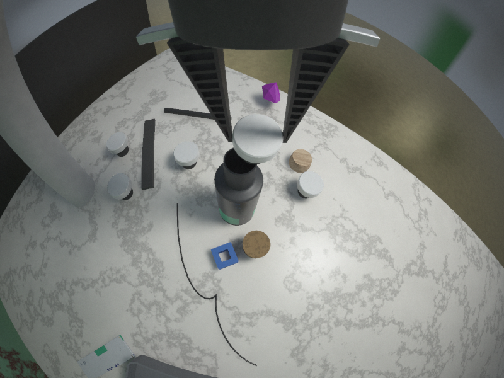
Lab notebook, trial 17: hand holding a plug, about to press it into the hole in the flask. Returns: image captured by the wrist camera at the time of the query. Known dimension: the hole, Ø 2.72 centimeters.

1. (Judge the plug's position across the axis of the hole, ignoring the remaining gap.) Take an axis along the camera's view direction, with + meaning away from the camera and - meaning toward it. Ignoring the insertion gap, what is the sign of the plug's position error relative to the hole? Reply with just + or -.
+
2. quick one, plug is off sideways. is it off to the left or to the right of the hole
to the right
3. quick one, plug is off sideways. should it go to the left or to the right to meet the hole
to the left
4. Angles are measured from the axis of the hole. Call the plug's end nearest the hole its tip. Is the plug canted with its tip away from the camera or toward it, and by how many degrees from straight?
Tip away from the camera, 9°
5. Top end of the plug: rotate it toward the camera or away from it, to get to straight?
Away
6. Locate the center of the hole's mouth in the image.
(240, 160)
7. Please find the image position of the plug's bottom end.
(254, 152)
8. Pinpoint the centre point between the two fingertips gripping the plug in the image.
(257, 139)
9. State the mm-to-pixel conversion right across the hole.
1.2
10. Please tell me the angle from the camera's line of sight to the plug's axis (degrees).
26 degrees
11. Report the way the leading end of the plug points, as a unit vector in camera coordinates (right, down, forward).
[-0.09, 0.26, 0.96]
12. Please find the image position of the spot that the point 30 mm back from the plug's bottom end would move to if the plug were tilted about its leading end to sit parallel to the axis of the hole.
(257, 129)
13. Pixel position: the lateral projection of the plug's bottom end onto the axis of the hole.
(240, 157)
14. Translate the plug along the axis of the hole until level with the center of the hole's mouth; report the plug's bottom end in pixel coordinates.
(253, 154)
